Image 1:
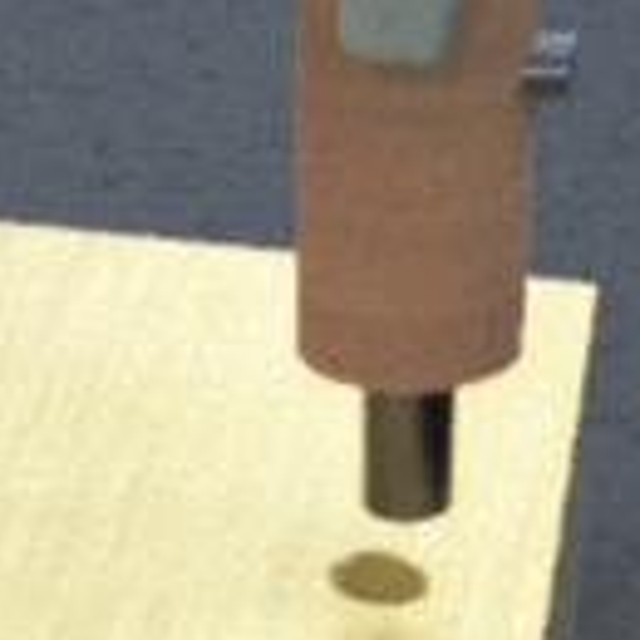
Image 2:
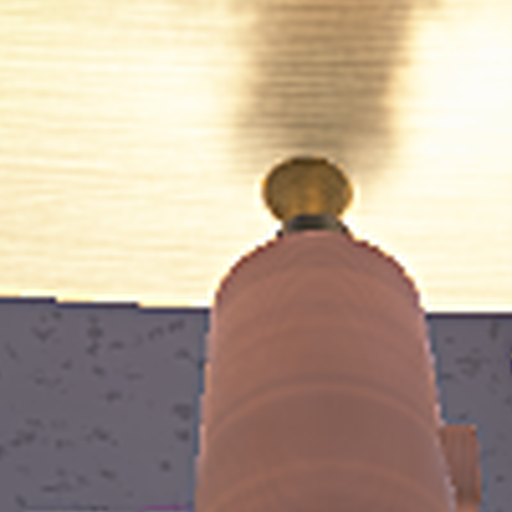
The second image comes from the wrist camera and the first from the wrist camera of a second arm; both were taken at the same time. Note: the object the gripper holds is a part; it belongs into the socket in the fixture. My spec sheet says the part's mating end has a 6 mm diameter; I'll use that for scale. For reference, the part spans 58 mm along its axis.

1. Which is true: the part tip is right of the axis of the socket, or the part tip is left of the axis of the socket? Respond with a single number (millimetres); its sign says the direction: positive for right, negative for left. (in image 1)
1

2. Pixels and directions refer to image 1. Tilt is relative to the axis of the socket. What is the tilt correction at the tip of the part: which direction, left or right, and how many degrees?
Left, 5°

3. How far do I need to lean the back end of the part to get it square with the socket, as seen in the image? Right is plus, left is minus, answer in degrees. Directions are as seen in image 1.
5°

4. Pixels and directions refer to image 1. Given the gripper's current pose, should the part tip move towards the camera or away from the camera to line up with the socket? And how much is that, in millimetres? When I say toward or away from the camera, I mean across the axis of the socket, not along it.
1 mm towards

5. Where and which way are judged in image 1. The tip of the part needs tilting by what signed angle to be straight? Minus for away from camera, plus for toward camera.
-3°

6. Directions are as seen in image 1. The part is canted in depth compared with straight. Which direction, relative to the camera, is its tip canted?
Toward the camera

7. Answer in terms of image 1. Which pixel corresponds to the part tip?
(406,503)

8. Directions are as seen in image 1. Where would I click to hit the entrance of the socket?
(380,577)

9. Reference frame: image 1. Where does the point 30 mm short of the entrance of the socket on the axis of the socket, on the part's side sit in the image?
(427,141)

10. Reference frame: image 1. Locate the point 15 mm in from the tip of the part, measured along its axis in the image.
(410,283)

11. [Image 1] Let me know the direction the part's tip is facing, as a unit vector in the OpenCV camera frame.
[0.08, 0.85, 0.52]

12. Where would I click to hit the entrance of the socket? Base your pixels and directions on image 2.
(306,195)

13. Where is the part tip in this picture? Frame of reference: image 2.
(314,245)

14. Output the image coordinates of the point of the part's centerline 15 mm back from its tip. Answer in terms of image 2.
(318,356)

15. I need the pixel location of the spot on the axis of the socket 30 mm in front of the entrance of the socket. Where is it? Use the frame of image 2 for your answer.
(292,459)

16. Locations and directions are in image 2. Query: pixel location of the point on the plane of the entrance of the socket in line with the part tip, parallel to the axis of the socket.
(316,208)

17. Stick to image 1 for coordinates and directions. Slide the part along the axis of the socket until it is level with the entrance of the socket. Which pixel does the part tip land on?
(399,574)
